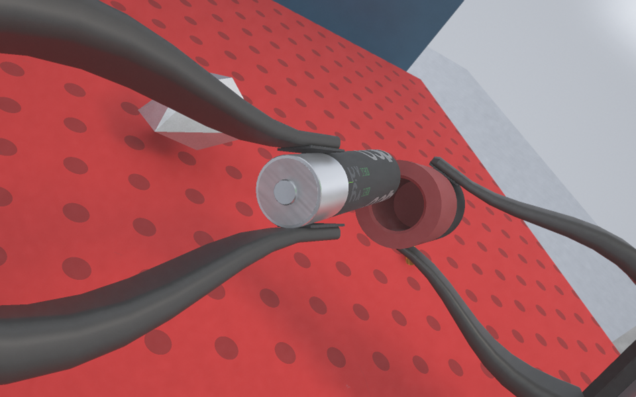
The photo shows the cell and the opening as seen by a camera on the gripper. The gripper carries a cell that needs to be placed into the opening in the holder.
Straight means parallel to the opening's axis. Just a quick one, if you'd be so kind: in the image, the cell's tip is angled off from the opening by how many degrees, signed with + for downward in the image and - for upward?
-6°

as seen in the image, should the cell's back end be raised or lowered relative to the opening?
it should be raised.

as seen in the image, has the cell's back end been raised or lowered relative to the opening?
it's been lowered.

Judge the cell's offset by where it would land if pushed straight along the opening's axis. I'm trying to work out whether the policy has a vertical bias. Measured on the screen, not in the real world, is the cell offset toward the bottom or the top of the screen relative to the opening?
Top

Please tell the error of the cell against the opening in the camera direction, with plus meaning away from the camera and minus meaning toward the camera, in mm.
+7.4 mm

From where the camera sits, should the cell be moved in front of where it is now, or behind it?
in front
